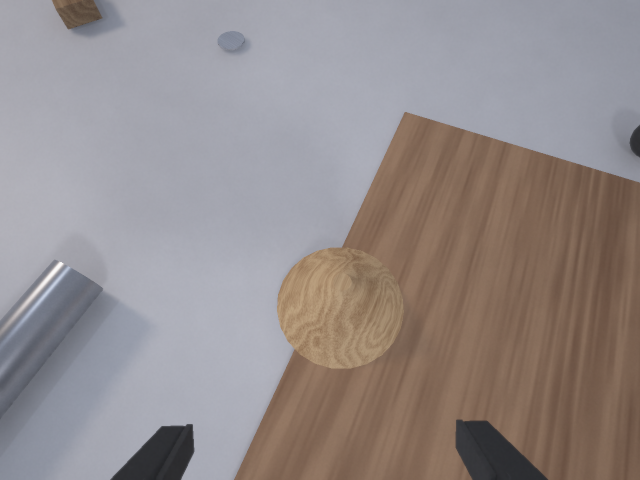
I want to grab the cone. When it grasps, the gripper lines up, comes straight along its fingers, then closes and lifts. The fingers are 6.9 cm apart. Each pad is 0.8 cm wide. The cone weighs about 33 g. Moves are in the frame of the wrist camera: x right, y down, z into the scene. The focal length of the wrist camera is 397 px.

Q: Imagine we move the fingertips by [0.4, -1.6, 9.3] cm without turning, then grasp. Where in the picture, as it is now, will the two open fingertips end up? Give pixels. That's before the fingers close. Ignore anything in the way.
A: [260, 312] and [399, 310]

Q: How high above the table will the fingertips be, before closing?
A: 3.0 cm

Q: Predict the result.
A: The fingers miss it, and close on air.

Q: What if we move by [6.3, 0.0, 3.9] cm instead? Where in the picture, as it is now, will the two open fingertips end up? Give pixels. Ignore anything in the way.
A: [401, 384] and [591, 380]

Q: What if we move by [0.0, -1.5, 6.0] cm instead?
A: [239, 329] and [406, 326]
